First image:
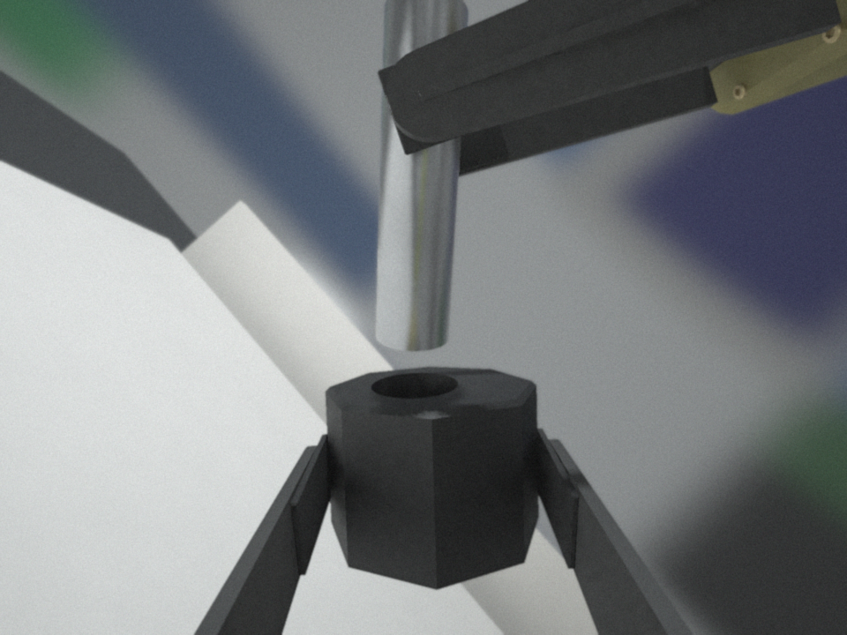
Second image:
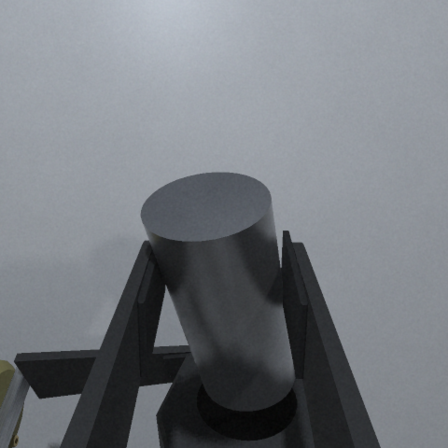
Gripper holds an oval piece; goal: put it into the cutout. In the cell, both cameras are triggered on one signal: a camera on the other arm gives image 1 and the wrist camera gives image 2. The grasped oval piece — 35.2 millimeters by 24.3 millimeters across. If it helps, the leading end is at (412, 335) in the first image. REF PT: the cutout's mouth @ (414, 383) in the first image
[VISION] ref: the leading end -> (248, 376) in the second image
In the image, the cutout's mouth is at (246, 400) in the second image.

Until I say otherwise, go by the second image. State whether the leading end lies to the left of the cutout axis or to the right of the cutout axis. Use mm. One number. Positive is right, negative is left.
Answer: 0.1
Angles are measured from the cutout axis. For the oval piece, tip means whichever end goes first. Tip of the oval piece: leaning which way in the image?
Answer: Right
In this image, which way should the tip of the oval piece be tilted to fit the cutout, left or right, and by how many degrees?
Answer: Left, 9 degrees
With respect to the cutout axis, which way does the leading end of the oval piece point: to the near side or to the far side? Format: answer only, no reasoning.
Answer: Far side
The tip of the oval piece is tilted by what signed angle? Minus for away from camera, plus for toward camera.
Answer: -6°
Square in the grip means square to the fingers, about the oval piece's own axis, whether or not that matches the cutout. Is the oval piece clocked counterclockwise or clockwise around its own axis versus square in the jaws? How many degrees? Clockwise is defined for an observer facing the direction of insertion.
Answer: 0 deg
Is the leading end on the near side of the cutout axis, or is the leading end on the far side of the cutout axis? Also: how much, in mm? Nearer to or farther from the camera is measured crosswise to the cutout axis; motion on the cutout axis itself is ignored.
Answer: Far side, 0.3 mm
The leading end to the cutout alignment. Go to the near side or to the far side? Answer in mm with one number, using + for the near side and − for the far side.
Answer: 0.3
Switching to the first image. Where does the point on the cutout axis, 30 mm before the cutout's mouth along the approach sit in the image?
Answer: (411, 294)
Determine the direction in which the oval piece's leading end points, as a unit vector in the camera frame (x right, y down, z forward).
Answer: [-0.05, 0.97, 0.22]
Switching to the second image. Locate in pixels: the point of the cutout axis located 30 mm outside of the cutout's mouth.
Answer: (249, 355)
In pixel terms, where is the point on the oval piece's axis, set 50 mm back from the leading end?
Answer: (229, 301)
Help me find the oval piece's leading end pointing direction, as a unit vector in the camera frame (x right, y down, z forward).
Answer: [0.15, 0.81, 0.57]
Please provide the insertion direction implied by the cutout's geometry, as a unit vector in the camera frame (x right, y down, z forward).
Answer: [-0.01, 0.86, 0.51]
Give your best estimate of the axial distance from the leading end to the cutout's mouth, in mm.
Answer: 16.3 mm
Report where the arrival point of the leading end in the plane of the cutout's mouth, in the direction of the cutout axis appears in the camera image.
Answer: (247, 399)
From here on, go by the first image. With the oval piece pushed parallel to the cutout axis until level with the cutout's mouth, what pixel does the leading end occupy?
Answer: (414, 383)
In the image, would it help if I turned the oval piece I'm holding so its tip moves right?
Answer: Yes
